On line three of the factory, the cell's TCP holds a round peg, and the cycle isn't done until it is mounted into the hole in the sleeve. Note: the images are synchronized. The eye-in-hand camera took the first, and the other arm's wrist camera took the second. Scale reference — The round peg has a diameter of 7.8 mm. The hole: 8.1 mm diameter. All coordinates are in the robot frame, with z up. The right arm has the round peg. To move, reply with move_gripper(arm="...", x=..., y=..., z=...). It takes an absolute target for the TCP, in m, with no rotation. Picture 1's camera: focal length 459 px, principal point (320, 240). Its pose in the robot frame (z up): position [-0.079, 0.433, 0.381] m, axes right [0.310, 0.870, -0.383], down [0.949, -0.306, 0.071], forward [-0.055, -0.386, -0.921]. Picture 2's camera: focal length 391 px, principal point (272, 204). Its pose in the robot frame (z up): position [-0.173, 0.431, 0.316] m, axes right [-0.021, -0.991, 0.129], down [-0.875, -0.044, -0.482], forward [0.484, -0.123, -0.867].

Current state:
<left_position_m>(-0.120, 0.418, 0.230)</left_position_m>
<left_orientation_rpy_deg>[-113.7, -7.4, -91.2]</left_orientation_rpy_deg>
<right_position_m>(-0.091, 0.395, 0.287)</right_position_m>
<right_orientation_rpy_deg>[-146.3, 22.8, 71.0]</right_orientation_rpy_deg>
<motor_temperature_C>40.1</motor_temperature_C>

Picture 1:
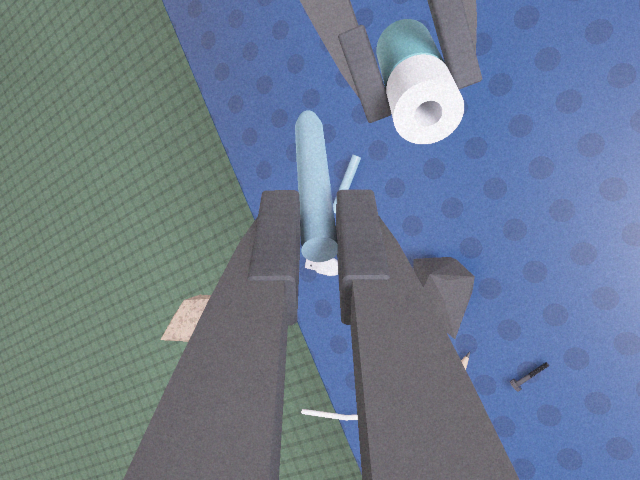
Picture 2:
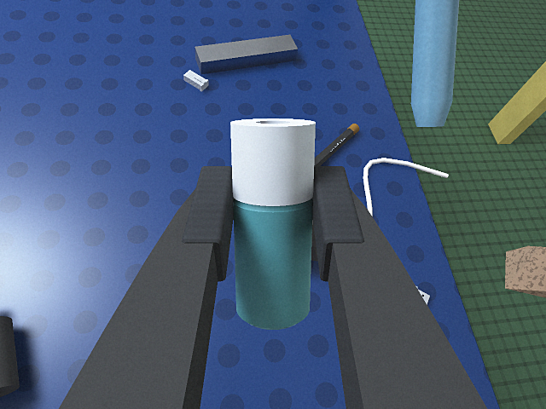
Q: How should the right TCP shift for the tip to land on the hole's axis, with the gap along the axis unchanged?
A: move_gripper(arm="right", x=-0.081, y=0.426, z=0.274)
